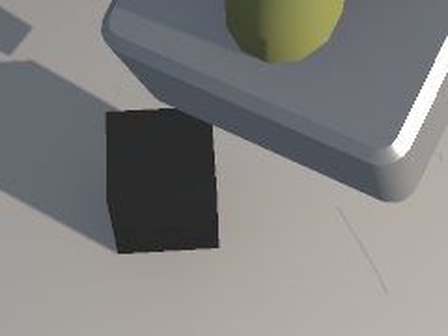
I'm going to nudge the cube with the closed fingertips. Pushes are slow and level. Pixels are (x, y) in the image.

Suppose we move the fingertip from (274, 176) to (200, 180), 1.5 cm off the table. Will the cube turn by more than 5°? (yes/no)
no
